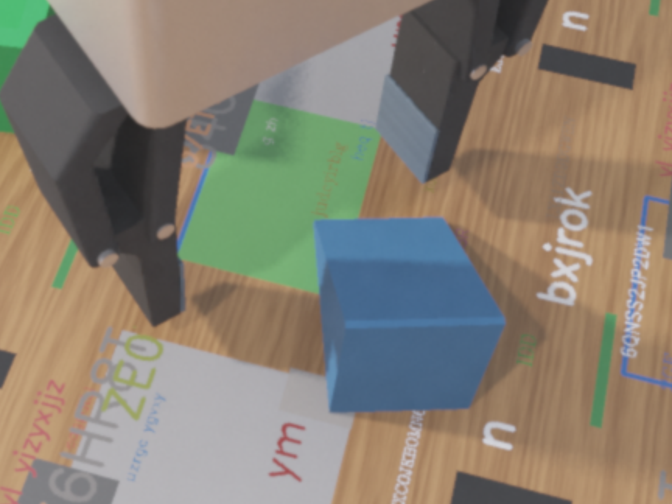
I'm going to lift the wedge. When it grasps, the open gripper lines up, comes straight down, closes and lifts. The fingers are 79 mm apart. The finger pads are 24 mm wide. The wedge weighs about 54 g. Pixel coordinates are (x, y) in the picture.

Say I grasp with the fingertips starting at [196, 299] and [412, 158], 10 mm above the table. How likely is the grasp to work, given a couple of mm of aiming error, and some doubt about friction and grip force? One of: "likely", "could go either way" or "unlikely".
unlikely
